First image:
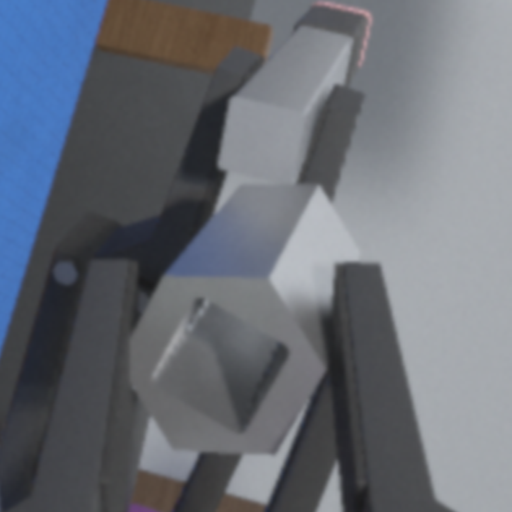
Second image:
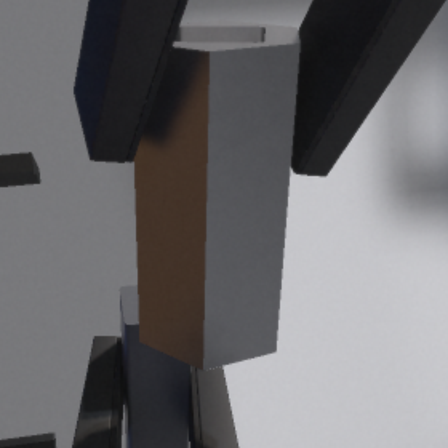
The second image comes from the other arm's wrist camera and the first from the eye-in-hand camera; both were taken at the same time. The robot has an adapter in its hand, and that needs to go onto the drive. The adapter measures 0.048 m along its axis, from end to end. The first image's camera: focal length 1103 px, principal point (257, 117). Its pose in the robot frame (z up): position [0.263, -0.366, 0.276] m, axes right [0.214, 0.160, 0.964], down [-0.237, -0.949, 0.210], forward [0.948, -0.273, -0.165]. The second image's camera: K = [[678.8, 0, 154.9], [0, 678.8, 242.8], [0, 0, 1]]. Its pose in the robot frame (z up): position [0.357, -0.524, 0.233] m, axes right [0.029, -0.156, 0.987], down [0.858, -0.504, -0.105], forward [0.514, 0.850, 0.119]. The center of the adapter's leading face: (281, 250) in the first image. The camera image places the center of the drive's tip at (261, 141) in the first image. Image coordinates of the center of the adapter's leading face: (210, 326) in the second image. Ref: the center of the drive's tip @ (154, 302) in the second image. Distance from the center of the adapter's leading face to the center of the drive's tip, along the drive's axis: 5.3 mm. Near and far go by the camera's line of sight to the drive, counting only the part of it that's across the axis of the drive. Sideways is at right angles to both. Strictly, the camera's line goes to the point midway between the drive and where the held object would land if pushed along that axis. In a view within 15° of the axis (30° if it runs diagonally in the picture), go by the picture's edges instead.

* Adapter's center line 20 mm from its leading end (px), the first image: (260, 290)
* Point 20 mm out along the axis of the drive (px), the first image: (235, 177)
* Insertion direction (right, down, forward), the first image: [0.19, -0.24, 0.95]
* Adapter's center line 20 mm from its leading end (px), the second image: (212, 219)
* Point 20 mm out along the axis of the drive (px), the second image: (154, 210)
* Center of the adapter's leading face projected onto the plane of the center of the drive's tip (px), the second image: (208, 350)
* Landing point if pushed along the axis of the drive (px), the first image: (287, 239)

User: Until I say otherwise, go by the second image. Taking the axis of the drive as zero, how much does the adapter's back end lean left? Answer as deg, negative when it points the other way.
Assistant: 1

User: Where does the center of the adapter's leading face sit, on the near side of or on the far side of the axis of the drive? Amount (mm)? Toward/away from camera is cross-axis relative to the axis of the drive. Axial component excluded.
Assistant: 14.1 mm to the near side

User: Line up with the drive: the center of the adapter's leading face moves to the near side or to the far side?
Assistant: Far side

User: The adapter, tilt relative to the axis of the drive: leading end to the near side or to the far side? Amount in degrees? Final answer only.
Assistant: 4° to the near side

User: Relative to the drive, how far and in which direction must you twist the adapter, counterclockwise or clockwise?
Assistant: Twist it 16° counterclockwise.

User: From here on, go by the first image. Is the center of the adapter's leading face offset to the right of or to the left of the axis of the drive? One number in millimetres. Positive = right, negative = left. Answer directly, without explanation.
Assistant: 11.8
